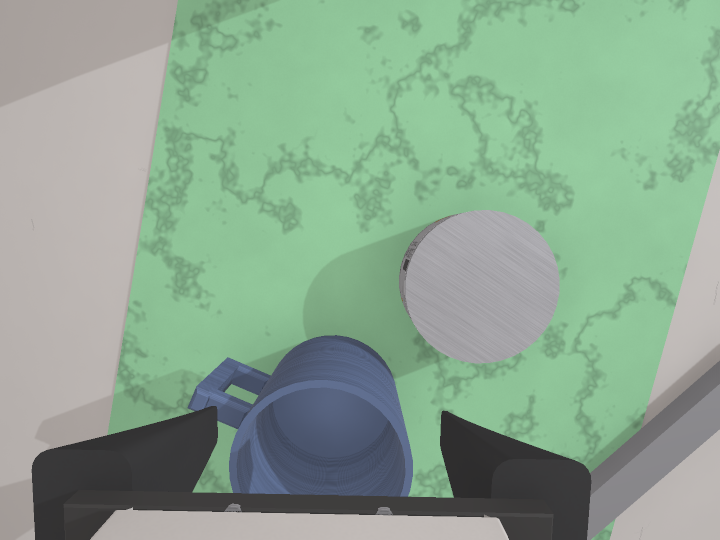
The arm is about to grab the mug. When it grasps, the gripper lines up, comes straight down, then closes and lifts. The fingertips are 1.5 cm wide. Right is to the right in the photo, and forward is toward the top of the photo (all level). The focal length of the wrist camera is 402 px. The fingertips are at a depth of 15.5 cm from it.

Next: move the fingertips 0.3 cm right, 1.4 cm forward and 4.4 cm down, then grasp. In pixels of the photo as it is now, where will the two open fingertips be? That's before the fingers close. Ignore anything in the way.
[254, 355] and [429, 358]

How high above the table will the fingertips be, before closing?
6.0 cm

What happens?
A finger catches its edge, and pushes it aside.
